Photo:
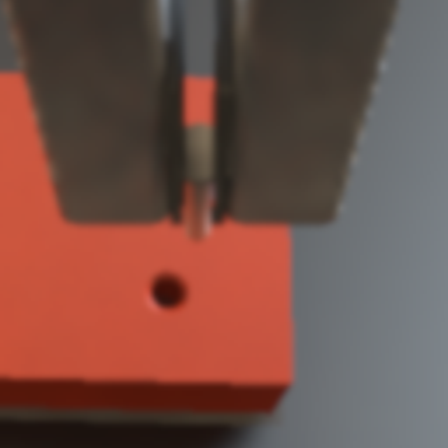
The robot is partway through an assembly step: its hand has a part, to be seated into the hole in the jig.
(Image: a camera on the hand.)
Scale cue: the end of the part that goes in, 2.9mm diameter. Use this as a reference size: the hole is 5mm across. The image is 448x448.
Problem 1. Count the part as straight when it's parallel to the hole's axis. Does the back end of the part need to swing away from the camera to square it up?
Yes

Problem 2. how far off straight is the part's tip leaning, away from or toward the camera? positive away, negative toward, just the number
+2°

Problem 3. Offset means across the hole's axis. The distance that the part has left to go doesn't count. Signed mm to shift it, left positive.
2 mm

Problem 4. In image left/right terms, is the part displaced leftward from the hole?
No

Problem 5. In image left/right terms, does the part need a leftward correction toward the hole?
Yes

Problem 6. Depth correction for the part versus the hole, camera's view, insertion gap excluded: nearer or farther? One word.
farther

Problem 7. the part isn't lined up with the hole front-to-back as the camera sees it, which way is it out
forward, toward the camera

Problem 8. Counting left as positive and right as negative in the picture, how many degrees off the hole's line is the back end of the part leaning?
5°

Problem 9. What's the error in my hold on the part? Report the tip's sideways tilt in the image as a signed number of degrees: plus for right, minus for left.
5°

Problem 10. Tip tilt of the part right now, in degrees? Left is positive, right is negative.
-5°
